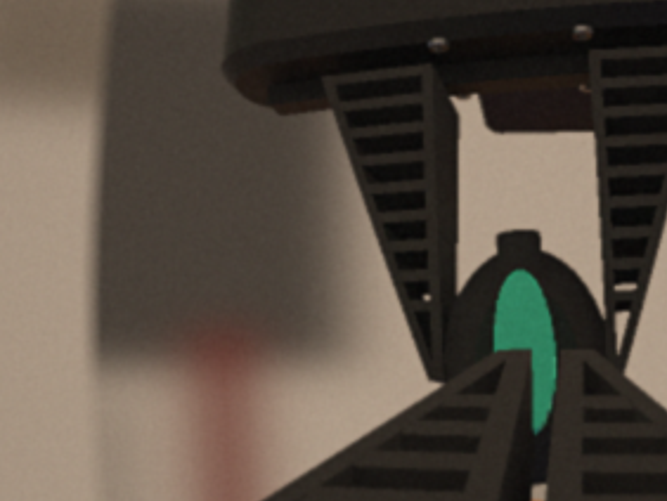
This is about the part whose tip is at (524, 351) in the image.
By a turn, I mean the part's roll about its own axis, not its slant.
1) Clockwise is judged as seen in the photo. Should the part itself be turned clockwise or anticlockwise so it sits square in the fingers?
clockwise
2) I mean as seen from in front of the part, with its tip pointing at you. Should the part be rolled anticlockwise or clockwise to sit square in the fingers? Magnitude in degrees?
clockwise, 2°
